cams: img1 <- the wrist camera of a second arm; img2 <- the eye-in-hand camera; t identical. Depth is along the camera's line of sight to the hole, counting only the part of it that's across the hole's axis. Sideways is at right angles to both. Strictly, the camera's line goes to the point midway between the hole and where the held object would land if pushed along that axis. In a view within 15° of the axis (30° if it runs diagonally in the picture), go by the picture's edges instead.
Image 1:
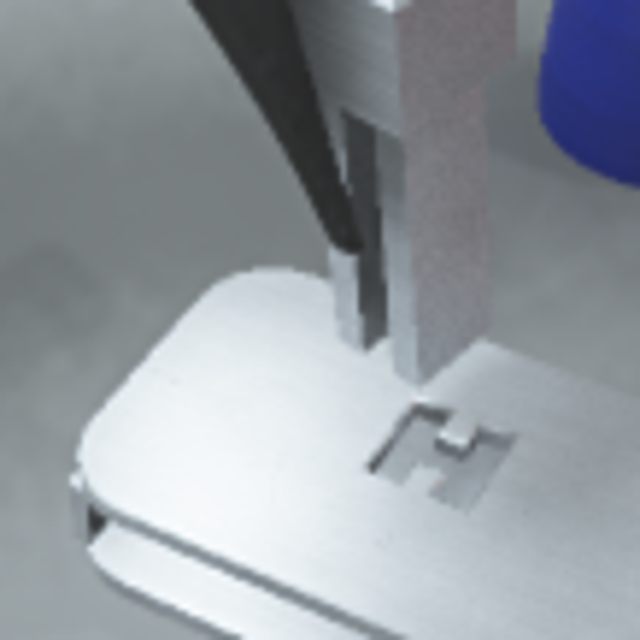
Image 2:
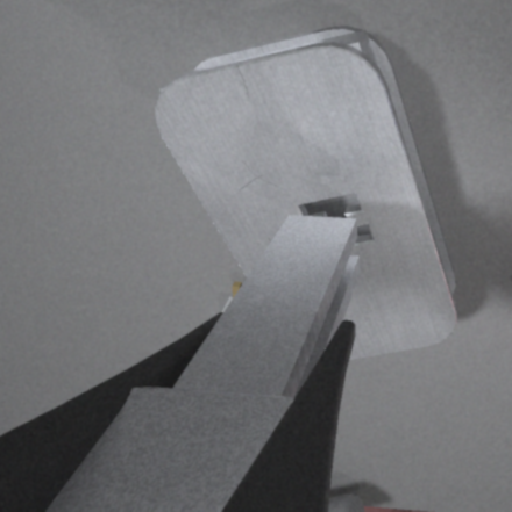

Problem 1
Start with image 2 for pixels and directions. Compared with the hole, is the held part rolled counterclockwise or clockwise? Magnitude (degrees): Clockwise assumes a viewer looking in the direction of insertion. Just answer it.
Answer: 15° clockwise

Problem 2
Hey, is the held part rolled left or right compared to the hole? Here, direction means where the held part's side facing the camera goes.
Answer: Right

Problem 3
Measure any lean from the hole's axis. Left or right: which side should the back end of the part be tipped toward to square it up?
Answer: Right

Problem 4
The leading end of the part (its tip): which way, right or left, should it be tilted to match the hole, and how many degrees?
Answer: Left, 5°

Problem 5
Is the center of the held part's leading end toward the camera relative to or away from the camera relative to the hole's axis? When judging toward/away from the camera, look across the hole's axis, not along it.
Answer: Toward

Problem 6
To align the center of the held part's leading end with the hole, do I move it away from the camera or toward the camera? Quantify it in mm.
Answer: 7.6 mm away

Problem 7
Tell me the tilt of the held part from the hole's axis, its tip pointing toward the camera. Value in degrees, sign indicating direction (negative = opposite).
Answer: -1

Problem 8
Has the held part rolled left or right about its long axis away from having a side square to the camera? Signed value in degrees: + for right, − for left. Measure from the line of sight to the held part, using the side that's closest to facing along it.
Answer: -25
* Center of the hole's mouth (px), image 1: (441, 452)
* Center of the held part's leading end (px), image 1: (415, 333)
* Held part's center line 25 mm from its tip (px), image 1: (406, 200)
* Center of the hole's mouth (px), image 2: (336, 224)
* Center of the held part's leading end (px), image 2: (325, 244)
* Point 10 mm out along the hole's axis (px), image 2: (328, 247)
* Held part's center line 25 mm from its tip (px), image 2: (286, 324)
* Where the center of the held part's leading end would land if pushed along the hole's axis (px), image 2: (339, 202)
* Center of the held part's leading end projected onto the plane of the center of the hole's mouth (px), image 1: (410, 421)
